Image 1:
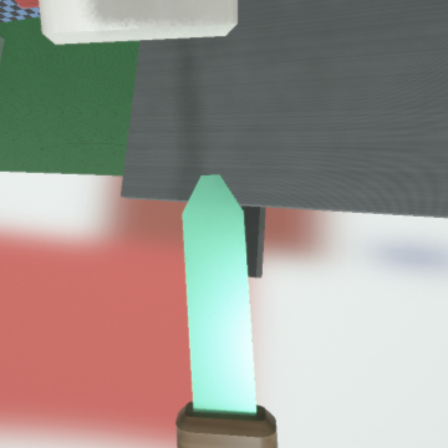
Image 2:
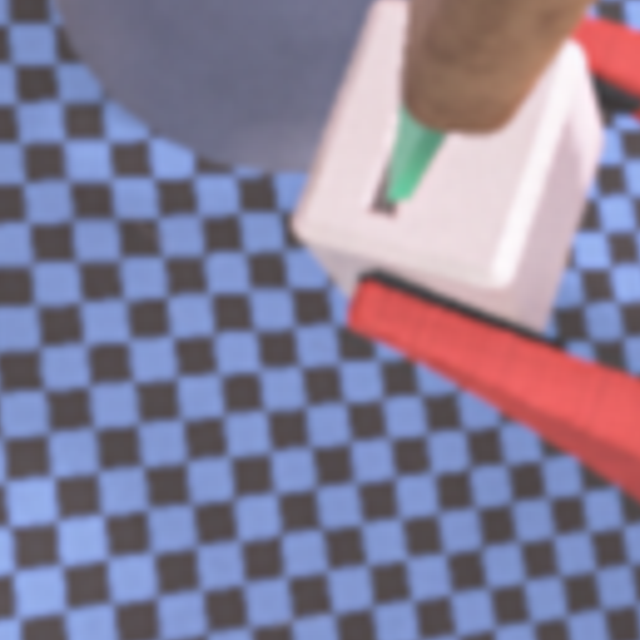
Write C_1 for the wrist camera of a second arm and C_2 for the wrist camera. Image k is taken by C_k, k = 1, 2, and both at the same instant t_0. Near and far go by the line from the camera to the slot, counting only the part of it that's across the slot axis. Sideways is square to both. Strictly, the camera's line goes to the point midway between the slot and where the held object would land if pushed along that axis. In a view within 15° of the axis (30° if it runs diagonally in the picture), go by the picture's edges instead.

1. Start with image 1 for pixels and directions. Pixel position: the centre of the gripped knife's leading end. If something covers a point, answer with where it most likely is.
[210, 175]
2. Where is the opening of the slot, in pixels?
[164, 34]
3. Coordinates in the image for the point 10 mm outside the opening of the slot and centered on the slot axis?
[165, 80]
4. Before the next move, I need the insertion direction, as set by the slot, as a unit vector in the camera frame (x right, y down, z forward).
[-0.05, -0.96, -0.28]
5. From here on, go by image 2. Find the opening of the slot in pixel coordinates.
[397, 162]
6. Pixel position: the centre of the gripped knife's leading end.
[396, 160]
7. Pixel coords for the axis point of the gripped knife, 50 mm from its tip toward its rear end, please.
[464, 26]
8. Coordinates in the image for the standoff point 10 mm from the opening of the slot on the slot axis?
[382, 135]
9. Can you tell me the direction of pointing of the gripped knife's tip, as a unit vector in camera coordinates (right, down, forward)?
[-0.29, 0.24, 0.93]
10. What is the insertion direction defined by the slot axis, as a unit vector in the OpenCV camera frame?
[0.01, 0.34, 0.94]
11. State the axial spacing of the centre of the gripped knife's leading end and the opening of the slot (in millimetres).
29.7 mm
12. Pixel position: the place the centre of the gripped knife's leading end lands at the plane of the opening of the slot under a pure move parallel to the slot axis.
[440, 239]
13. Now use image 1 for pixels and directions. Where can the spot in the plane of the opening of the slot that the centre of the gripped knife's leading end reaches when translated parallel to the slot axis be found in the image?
[209, 34]
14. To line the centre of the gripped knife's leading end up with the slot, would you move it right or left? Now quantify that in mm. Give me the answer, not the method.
Left, 9.3 mm
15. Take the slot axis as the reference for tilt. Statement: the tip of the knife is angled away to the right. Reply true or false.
false
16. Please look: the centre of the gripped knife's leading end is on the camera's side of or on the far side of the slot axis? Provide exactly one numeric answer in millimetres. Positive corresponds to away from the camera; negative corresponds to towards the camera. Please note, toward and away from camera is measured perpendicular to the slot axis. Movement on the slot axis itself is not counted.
-7.9
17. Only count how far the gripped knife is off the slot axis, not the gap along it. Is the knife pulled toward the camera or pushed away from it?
pulled
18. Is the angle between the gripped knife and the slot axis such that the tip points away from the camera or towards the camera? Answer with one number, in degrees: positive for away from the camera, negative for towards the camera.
19
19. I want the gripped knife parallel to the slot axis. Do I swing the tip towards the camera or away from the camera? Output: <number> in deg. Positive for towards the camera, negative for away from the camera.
19
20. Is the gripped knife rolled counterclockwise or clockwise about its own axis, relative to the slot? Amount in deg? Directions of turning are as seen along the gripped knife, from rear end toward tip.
Counterclockwise, 12°
